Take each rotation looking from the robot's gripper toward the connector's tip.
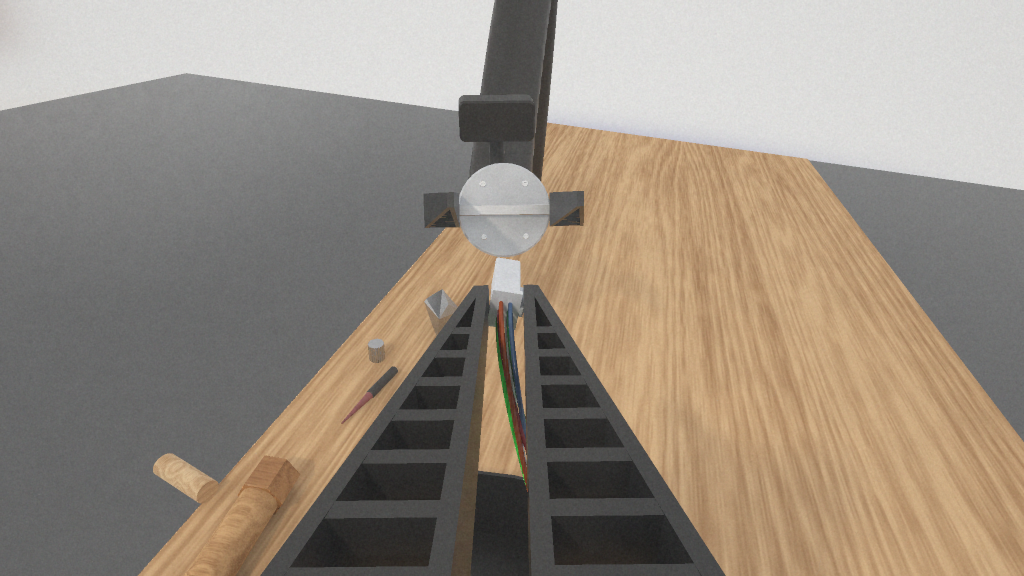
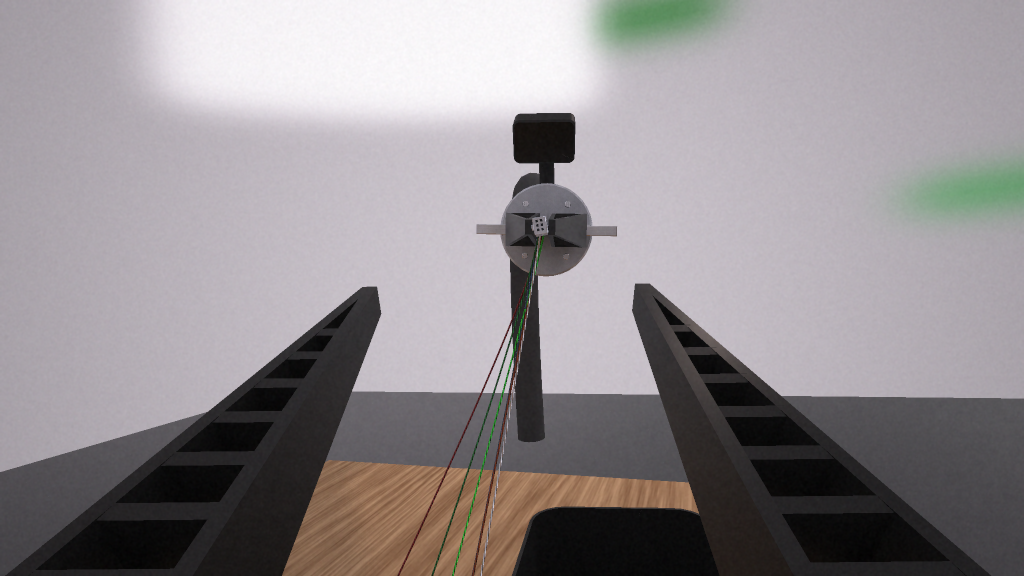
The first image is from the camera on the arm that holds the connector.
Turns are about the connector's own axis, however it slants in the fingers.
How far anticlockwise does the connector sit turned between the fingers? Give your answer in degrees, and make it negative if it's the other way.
-11.1
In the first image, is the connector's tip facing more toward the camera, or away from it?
Away
